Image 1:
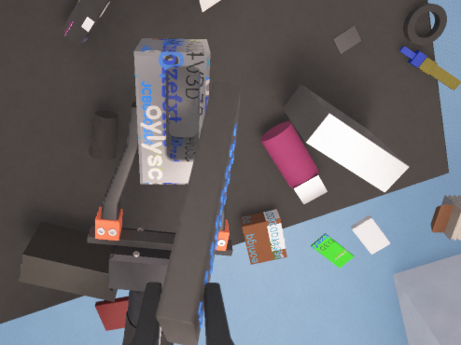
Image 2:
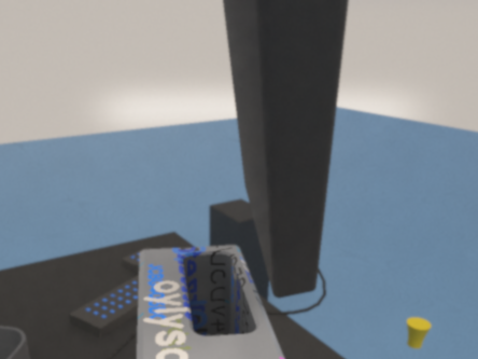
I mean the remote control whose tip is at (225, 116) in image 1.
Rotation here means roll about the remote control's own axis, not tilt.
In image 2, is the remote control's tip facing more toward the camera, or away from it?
away
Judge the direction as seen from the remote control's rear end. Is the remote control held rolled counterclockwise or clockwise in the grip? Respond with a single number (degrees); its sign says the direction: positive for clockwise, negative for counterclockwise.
-3
